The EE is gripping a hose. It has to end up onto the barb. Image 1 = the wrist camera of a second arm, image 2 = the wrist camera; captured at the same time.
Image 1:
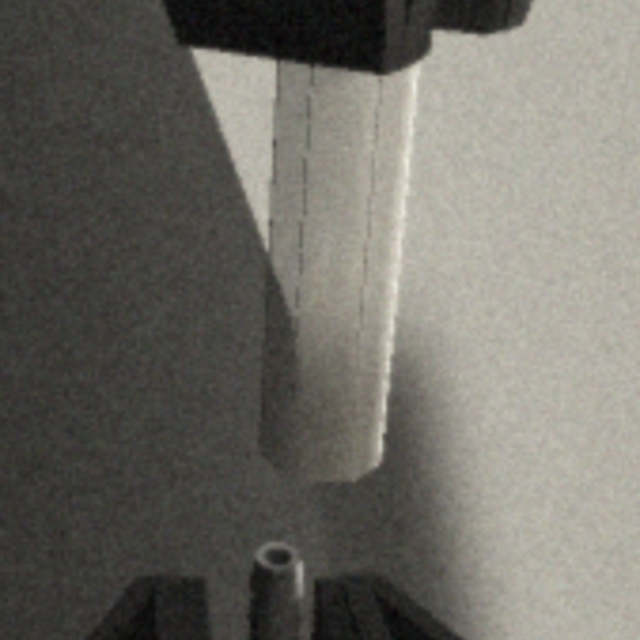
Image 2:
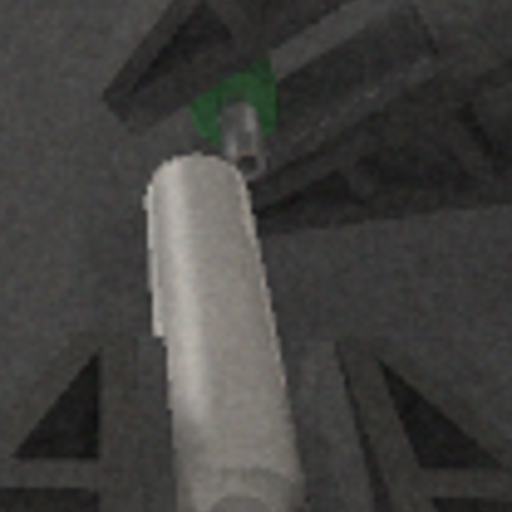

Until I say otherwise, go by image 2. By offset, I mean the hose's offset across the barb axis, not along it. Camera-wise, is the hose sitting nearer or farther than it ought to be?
nearer
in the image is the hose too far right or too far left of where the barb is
too far left
